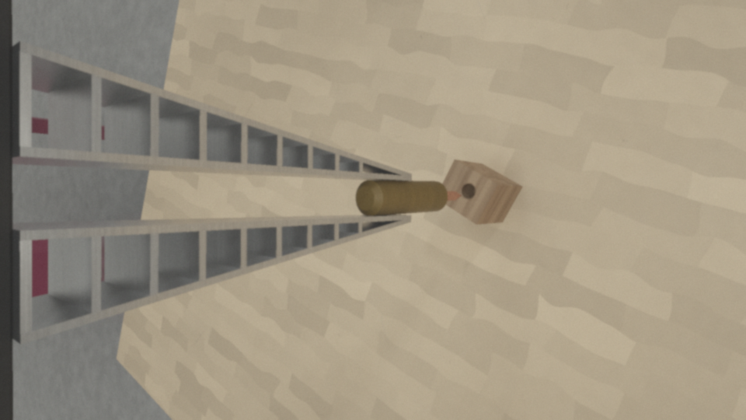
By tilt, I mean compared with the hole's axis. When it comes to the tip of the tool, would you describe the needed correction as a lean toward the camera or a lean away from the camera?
Away
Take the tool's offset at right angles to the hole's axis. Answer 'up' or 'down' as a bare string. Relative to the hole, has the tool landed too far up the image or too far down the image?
down
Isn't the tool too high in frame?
No
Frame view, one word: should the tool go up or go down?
up
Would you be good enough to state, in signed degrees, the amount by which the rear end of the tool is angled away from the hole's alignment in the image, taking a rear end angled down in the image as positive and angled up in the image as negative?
+2°
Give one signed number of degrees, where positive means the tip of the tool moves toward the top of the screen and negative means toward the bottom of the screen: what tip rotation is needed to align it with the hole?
-2
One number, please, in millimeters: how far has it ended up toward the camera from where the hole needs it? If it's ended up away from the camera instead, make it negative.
+2.7 mm
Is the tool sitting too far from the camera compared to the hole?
No
